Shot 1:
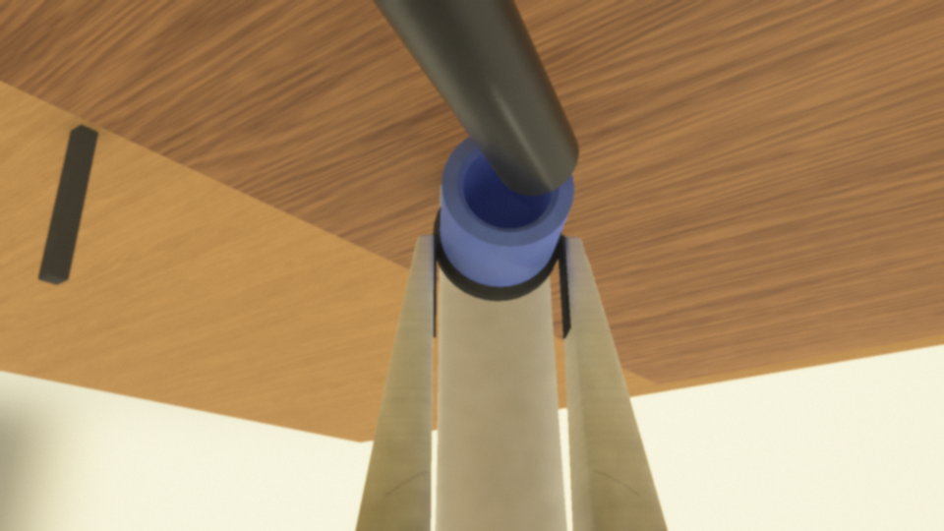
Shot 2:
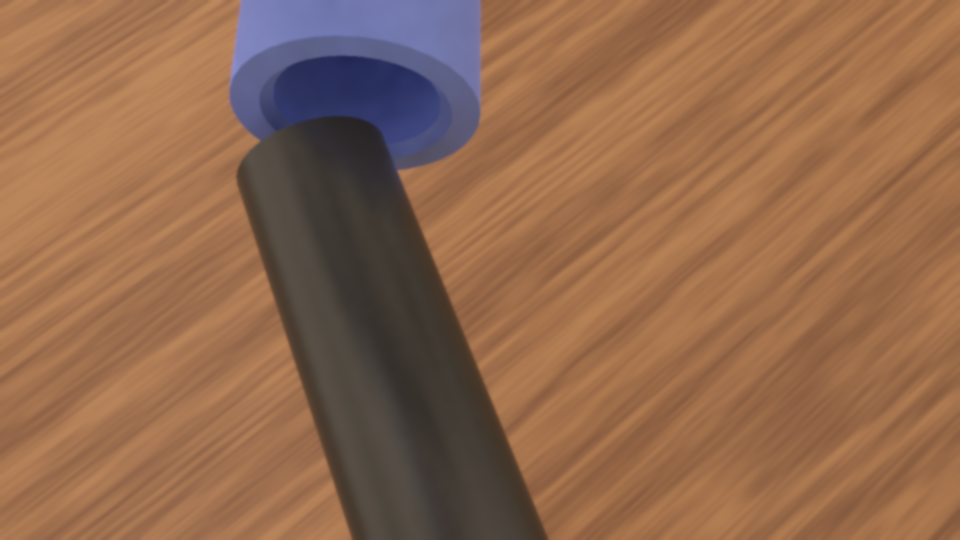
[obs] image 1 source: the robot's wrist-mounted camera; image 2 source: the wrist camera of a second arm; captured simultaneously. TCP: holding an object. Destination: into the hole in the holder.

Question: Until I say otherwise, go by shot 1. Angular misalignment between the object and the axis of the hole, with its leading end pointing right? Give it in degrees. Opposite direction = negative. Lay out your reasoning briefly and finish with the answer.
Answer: Leading end at (536, 156)
30 mm back along its center line: (484, 66)
If it were straight, that would be at (563, 56)
The difference has a component of 74.5 px left
At about 6.94 px/mm, that's 74.5 / 6.94 = 10.7 mm
Its back end leans asin(10.7 / 30) = 21° that way, so its leading end points right
Answer: 21

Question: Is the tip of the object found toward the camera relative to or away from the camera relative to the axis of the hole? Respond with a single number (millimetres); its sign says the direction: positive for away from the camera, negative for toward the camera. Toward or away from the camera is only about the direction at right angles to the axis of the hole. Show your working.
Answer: Shot 1: leading end at (536, 156), hole at (508, 184)
Shot 2: leading end at (312, 164), hole at (357, 113)
Let g be the gap along the axis, d the offset away from shot 1's camera, and s the offset to the right in shot 1
s ≈ 3.8 mm
In shot 1 it looks 6.0 mm out along the axis: 0.45 g + 0.89 d - 0.03 s = 6.0
In shot 2 it looks 5.4 mm out along the axis: 0.85 g + 0.53 d - 0.03 s = 5.4
Solving: g = 3.2 mm, d = 5.2 mm
Answer: 5.2

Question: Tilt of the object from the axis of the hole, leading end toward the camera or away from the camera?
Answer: Away
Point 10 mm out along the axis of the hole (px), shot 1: (513, 158)
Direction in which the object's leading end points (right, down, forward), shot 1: [0.32, 0.31, 0.89]
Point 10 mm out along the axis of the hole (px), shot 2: (351, 206)
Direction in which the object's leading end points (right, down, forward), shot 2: [-0.37, -0.86, 0.35]
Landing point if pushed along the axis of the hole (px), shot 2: (315, 135)
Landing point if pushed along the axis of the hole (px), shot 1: (534, 164)
